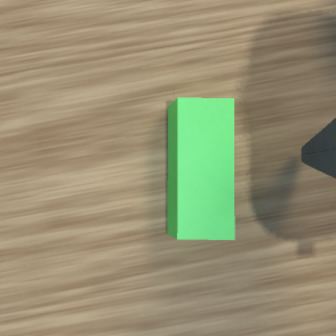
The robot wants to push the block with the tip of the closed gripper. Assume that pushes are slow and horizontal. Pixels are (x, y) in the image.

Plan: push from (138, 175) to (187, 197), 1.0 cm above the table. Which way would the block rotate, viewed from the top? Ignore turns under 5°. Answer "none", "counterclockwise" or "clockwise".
counterclockwise
